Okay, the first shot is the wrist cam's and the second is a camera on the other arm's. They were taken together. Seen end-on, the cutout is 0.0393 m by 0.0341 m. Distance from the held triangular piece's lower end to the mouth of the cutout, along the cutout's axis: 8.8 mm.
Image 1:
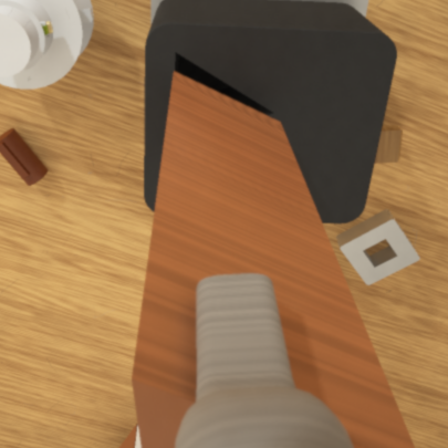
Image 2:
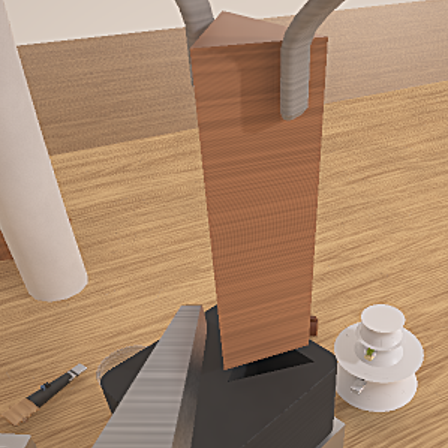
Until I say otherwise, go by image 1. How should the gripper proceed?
Swing the held triangular piece's rear end 3 deg away from the camera, pivoting on its tip. Roll it 6 deg clockwise, as seen from its rear end. Shift the held triangular piece 1.5 mm left and 2.1 mm towards the camera. Then slide it straight in.
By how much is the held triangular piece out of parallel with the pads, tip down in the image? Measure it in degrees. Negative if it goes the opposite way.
0
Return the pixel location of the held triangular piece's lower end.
[212, 125]
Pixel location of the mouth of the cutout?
[207, 109]
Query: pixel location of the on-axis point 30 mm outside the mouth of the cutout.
[207, 149]
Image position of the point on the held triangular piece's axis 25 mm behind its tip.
[214, 158]
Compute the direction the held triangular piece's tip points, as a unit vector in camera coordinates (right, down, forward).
[0.01, -0.37, 0.93]
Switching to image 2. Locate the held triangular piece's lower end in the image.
[258, 339]
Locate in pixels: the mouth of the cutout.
[265, 354]
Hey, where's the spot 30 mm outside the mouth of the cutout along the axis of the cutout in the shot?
[261, 302]
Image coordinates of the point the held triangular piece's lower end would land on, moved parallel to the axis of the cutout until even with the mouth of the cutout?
[259, 354]
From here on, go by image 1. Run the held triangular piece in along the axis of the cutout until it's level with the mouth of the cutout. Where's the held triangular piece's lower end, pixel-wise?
[211, 115]
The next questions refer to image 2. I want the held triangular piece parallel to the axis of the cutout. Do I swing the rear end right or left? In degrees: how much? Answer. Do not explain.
2 deg left
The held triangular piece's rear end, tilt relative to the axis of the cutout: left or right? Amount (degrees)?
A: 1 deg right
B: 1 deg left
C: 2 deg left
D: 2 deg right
D
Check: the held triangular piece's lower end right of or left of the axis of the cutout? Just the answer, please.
Left
